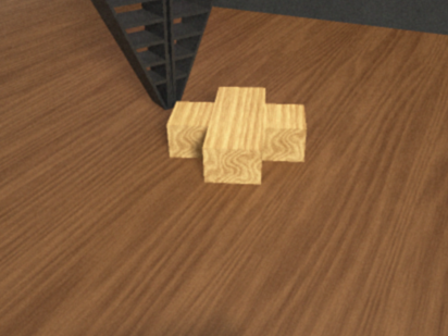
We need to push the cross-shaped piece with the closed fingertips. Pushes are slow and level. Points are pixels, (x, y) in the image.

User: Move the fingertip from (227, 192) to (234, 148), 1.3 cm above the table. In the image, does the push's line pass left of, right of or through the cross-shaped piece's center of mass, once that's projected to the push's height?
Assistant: Through it

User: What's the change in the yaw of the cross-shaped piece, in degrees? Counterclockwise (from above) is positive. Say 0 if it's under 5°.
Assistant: 0
